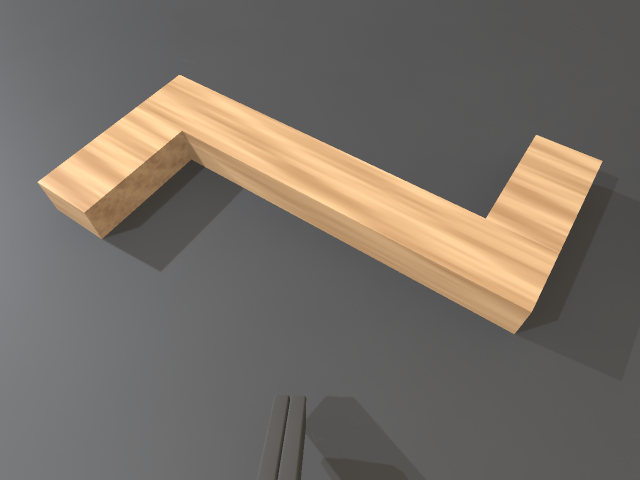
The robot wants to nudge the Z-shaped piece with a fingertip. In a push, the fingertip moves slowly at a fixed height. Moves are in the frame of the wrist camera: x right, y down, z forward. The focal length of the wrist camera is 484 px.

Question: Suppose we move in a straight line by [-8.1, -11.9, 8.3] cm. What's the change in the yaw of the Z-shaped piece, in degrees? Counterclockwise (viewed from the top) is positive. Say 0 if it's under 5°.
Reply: -24

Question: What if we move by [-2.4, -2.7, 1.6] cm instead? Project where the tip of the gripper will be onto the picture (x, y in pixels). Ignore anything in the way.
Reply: [211, 296]

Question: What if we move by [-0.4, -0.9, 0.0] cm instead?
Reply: [276, 375]
